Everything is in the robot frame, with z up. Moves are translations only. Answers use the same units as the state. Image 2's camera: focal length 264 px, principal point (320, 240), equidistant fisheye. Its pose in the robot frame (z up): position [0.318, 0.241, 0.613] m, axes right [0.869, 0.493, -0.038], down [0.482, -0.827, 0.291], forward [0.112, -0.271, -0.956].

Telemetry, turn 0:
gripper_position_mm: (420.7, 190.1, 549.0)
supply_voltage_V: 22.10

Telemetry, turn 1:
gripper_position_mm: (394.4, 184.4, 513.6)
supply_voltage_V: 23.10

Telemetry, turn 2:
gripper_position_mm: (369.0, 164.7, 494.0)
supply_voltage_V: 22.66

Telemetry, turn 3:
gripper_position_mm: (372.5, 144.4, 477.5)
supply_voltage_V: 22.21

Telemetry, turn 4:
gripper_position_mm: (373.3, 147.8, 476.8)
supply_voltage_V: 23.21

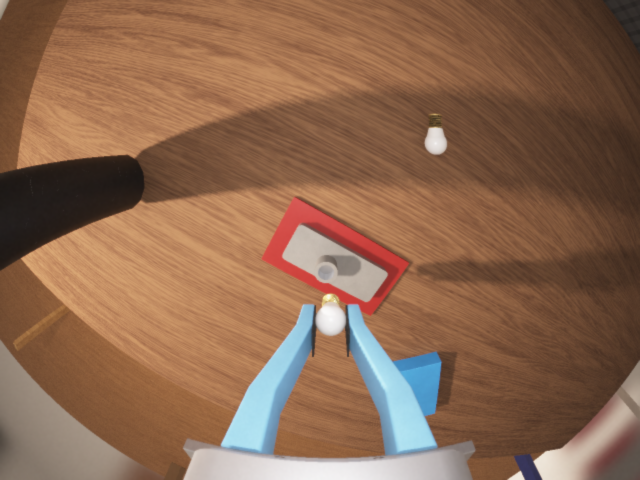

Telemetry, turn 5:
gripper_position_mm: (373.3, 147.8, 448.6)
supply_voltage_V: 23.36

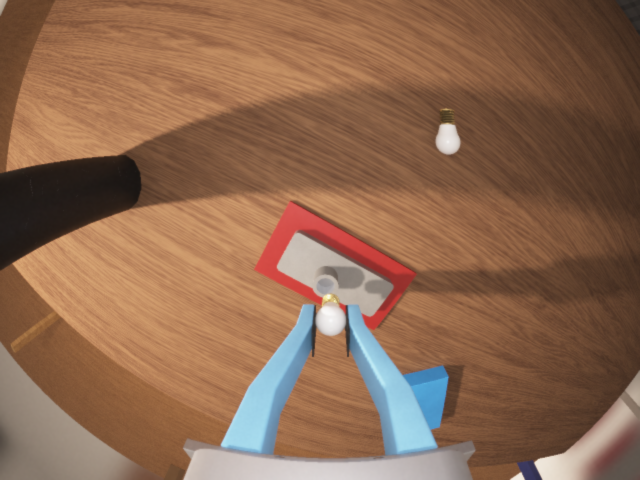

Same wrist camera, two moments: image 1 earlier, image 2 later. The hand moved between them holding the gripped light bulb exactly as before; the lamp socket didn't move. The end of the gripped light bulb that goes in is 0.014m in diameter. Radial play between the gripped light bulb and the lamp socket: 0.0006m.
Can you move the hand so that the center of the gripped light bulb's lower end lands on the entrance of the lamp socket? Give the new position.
(365.3, 152.5, 438.9)
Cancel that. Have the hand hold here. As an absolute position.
(373.3, 147.8, 448.6)
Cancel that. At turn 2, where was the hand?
(369.0, 164.7, 494.0)
